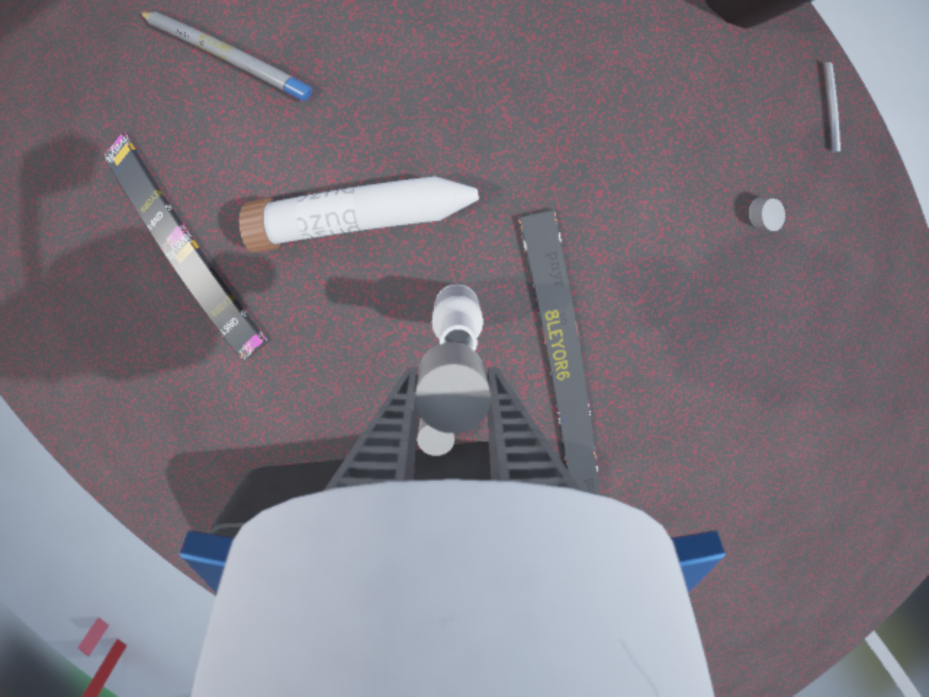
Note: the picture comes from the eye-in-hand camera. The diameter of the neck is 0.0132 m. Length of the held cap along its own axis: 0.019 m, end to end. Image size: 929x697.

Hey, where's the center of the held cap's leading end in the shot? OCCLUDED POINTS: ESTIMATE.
(451, 372)

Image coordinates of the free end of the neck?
(458, 343)

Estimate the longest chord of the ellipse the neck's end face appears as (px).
37

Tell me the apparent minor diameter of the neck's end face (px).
35

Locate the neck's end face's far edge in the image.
(458, 360)

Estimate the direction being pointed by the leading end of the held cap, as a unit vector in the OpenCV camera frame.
[-0.02, -0.27, 0.96]

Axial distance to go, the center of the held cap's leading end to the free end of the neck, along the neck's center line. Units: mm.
36.5 mm

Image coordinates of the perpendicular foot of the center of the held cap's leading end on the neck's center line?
(459, 383)

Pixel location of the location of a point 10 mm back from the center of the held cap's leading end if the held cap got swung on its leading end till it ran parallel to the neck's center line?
(451, 387)

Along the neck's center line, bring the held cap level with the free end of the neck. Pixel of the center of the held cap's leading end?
(451, 334)

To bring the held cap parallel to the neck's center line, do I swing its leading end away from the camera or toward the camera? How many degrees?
2 degrees toward

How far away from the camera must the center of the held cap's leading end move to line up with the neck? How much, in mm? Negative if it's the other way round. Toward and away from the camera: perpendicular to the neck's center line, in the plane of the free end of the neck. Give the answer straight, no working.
+3.4

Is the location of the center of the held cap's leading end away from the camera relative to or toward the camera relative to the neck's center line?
Toward
